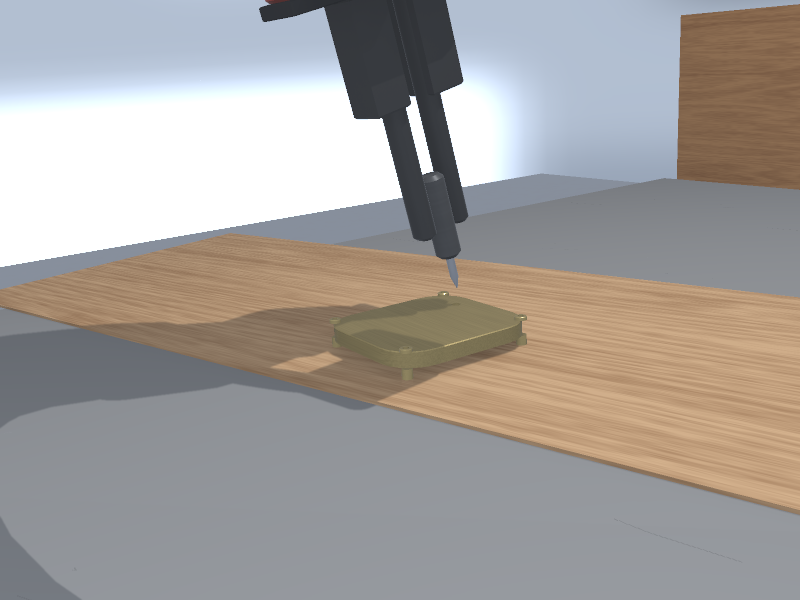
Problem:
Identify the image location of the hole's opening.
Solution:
(456, 304)
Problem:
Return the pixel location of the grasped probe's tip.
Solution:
(457, 287)
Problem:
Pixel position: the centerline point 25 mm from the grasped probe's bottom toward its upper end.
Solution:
(445, 241)
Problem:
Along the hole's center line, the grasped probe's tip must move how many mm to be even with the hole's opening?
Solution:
8.9 mm
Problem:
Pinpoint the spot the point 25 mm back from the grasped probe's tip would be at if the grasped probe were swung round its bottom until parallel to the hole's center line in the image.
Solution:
(454, 238)
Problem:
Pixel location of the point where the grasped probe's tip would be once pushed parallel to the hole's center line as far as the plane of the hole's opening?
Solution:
(457, 304)
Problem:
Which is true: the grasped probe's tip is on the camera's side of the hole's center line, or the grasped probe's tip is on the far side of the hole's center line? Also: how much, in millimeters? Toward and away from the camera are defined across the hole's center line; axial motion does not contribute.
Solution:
camera's side, 1.0 mm
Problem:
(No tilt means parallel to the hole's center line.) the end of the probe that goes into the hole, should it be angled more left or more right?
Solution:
left
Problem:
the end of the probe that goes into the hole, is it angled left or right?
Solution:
right
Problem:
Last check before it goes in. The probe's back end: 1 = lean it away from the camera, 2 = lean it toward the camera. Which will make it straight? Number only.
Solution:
1
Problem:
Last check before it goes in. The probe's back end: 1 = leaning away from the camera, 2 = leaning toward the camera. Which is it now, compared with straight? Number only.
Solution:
2
